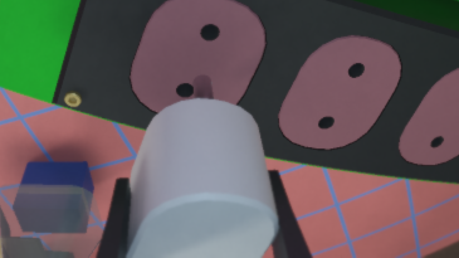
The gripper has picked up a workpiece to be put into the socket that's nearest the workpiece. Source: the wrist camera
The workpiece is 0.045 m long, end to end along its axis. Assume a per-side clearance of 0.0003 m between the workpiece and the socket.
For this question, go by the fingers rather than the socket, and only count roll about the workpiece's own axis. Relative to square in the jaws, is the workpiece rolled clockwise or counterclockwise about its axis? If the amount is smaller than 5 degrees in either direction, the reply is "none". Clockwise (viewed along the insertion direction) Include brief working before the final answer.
Across its tip, its midline runs from (182, 108) to (198, 112)
Square in the fingers, that would run from (181, 111) to (198, 110)
So it's rolled about 19° clockwise
Answer: clockwise
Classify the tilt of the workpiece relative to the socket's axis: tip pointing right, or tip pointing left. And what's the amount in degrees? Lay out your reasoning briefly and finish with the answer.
Tip at (190, 110)
30 mm back along its center line: (194, 200)
If it were straight, that would be at (193, 199)
The difference has a component of 1.0 px right
At about 5.01 px/mm, that's 1.0 / 5.01 = 0.2 mm
Its tail end leans asin(0.2 / 30) = 0° that way
Answer: 0 degrees
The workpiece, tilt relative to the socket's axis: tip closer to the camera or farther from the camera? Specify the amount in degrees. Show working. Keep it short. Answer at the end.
If it were straight, the workpiece would be seen about 38° from end-on
It's seen about 39° from end-on
Its tail end leans 39 - 38 = 1° farther from the camera, so its tip points closer to the camera
Answer: 1 degree closer
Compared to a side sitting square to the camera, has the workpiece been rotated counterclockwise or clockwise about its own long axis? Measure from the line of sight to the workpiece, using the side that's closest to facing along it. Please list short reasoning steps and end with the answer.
Across its tip, its midline runs from (182, 108) to (198, 112)
Square to the camera, that would run from (181, 111) to (198, 110)
So it's rolled about 20° clockwise
Answer: clockwise
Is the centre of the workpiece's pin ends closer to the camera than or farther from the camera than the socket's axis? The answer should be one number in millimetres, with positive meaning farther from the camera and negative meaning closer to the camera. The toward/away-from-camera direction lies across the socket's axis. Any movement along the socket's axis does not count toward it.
6.8
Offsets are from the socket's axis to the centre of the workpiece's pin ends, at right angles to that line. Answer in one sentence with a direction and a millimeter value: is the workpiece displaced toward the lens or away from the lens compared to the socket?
It is displaced 6.8 mm away from the lens.
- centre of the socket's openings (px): (197, 62)
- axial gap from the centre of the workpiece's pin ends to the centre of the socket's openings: 11.5 mm
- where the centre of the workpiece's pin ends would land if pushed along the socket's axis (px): (189, 84)
